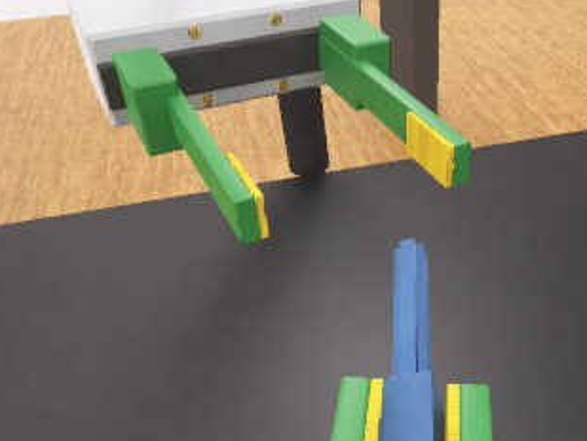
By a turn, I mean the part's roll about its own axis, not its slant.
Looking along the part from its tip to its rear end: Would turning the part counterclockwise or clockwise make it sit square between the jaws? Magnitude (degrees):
17 deg counterclockwise

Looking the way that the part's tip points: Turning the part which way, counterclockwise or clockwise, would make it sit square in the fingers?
clockwise
